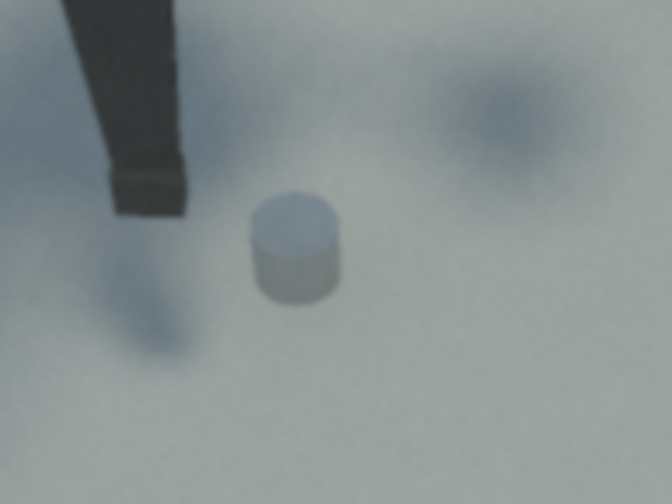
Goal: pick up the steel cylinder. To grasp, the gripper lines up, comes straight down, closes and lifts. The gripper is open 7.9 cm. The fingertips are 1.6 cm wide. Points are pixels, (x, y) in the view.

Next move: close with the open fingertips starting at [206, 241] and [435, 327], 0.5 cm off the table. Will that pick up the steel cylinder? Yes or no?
Yes
